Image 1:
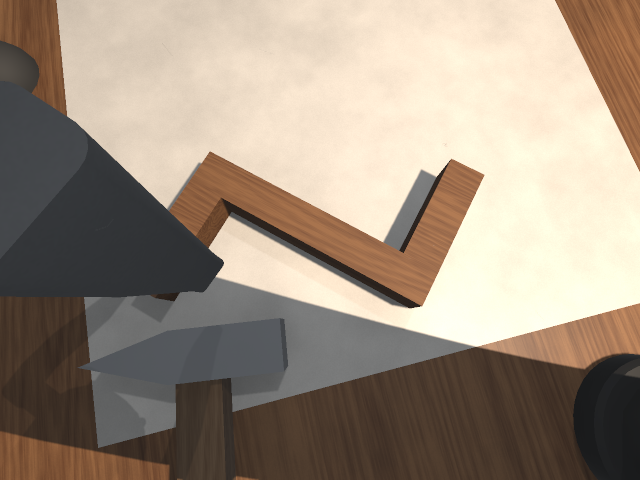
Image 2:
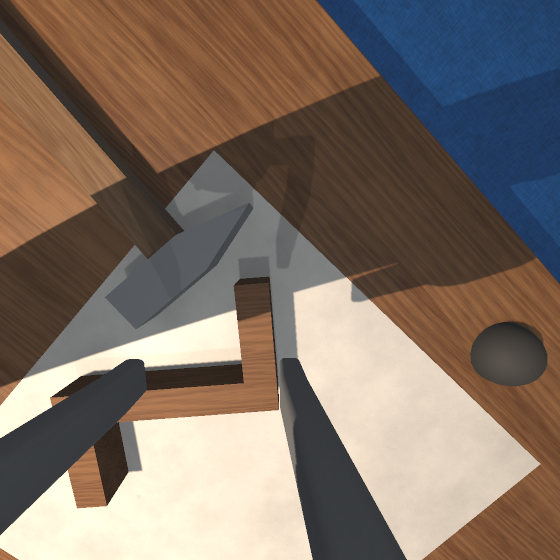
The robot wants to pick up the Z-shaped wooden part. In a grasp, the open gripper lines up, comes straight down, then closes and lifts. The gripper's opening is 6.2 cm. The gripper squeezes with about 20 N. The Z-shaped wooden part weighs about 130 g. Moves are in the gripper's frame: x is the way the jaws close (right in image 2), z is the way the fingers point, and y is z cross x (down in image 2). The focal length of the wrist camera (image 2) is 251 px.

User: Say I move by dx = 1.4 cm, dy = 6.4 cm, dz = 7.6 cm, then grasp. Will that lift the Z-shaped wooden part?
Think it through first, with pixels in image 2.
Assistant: Open fingertips: (218, 398) and (295, 397)
Their height above the table: 1.2 cm
Way in: a finger hits the Z-shaped wooden part at (211, 402).
Answer: No.

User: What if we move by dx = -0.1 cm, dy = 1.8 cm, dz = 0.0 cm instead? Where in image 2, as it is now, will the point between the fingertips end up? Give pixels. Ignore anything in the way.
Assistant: (212, 410)

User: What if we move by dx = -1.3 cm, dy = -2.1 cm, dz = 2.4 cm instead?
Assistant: (199, 315)

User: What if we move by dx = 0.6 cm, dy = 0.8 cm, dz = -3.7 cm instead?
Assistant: (204, 459)

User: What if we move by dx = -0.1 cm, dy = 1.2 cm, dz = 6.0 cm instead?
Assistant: (233, 345)
